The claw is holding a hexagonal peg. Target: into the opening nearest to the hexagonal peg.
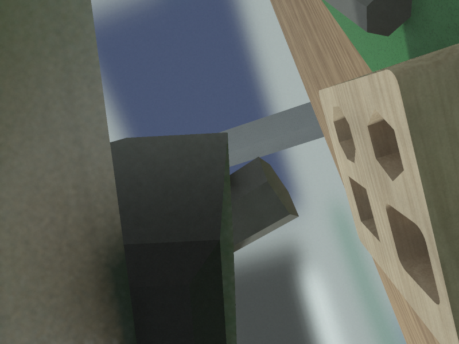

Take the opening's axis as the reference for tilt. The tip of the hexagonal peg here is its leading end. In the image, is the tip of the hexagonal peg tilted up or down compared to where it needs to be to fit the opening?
up

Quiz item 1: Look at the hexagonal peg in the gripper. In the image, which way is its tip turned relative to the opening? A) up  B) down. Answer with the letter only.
A

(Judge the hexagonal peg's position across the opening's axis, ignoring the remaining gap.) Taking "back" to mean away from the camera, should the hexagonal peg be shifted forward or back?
back

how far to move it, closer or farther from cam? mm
farther, 3 mm

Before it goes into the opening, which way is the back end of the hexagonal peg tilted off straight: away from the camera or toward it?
The back end is tilted 9° away from the camera.

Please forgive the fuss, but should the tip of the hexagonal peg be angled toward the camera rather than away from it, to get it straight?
No

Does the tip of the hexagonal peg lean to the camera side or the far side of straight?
It leans to the camera side, by 9°.

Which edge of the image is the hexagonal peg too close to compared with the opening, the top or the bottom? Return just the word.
bottom

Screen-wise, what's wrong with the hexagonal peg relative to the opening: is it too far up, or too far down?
It's too far down on the screen.
